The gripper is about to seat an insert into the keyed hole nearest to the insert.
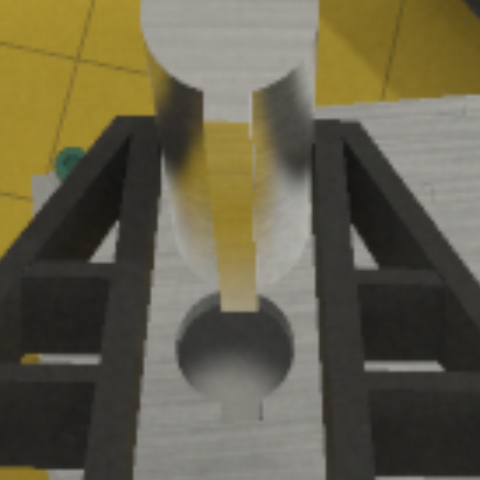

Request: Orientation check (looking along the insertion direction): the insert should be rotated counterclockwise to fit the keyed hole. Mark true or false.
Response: True
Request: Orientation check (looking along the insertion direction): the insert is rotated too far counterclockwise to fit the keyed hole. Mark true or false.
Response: False
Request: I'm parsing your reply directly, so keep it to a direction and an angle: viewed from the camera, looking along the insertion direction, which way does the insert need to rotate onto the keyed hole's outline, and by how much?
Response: counterclockwise 6.1°
